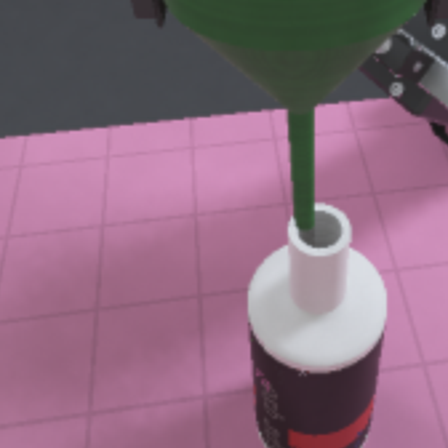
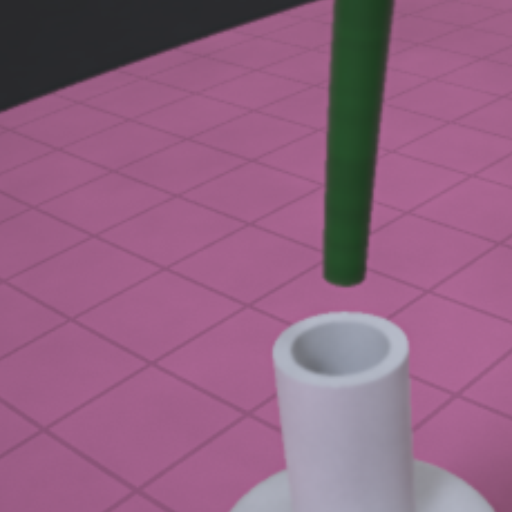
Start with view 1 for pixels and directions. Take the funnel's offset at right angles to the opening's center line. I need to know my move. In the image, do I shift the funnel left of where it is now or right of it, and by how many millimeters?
Right of it, 3.9 mm

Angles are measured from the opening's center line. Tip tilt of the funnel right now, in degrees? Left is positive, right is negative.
-2.0°

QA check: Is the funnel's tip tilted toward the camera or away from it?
The tip is tilted 6.4° toward the camera.

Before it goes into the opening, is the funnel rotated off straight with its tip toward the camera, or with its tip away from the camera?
It's rotated with its tip toward the camera.

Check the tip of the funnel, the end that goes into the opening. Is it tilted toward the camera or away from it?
Toward the camera

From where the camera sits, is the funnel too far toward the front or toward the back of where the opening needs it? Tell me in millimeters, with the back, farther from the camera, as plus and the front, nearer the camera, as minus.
-3.5 mm

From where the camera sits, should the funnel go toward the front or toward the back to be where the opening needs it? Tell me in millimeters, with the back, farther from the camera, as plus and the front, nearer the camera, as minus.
+3.5 mm
